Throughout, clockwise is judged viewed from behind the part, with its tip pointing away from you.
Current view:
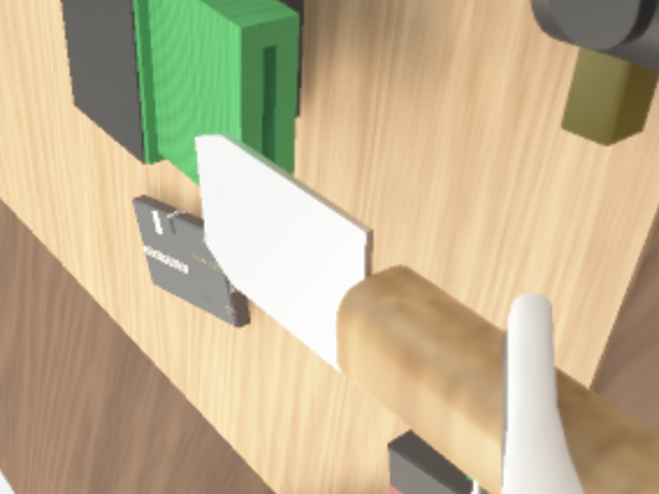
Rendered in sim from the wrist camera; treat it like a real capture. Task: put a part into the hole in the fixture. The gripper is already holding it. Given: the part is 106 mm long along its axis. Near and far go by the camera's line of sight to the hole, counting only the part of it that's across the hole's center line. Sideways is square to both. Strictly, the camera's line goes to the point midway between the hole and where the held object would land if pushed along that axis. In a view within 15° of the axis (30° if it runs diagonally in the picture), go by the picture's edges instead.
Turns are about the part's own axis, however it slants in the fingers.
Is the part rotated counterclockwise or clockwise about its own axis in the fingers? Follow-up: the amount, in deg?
0°
